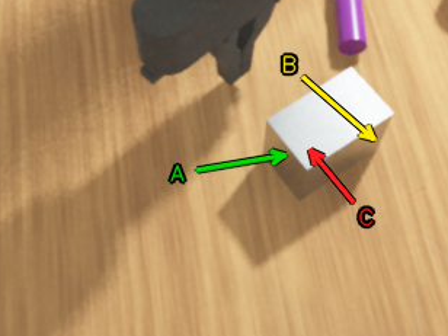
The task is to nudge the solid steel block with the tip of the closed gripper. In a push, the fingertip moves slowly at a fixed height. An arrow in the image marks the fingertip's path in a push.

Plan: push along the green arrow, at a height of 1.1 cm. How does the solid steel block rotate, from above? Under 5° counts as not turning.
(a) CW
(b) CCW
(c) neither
c
